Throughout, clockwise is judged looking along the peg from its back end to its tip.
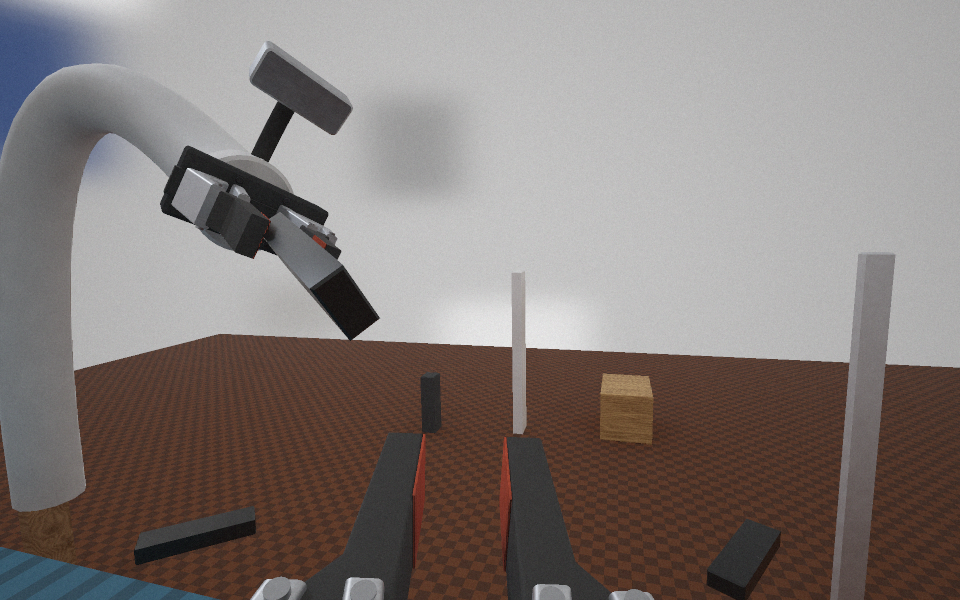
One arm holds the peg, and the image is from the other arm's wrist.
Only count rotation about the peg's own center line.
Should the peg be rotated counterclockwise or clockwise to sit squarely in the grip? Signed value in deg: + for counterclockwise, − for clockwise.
-31
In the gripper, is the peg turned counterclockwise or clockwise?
counterclockwise
